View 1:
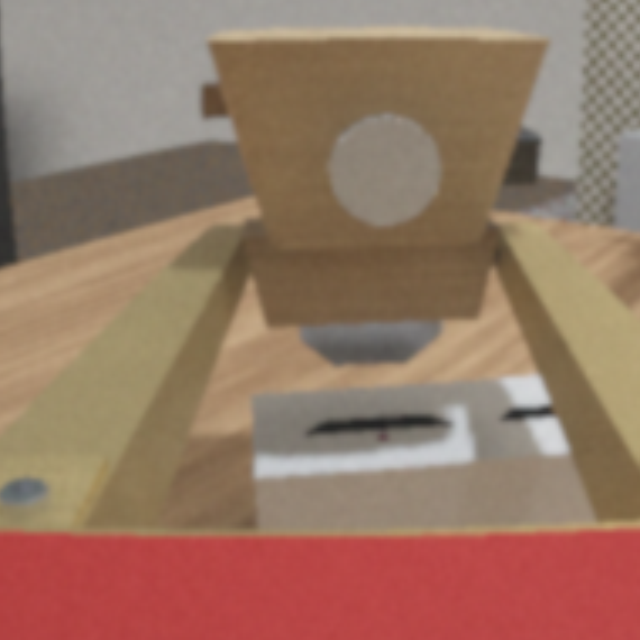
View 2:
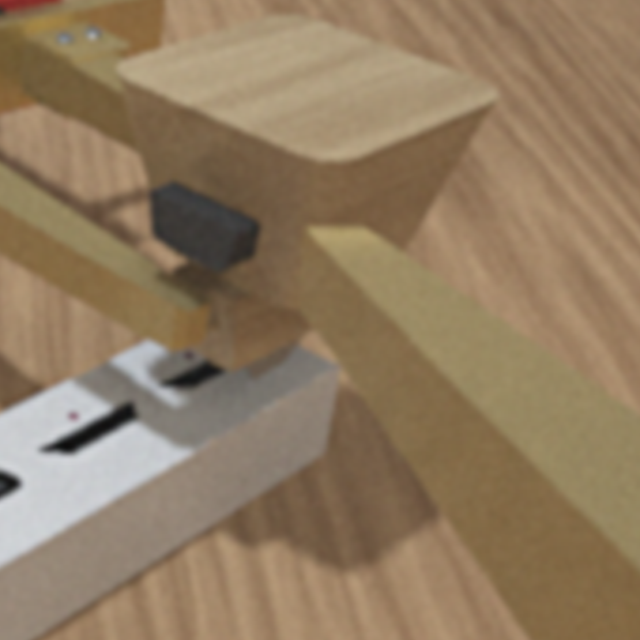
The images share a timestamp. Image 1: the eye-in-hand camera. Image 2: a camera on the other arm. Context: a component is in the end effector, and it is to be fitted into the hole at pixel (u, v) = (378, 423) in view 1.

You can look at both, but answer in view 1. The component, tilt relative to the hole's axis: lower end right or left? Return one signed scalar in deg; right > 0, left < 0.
0
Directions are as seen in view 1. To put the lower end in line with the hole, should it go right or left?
Right
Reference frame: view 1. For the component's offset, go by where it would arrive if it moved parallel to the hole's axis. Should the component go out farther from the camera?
No
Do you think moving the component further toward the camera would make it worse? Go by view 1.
No
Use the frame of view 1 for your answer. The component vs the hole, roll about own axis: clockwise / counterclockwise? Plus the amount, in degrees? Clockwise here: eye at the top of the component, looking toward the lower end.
Clockwise, 2°
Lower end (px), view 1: (370, 362)
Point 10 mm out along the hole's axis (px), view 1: (377, 367)
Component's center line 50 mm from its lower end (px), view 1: (368, 73)
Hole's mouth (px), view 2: (210, 368)
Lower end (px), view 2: (263, 368)
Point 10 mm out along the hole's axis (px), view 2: (216, 324)
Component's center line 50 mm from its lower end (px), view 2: (302, 118)
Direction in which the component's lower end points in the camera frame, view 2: [-0.06, 0.83, 0.56]
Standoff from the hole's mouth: 6.1 mm
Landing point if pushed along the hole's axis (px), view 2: (258, 395)
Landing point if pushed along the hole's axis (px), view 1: (370, 394)
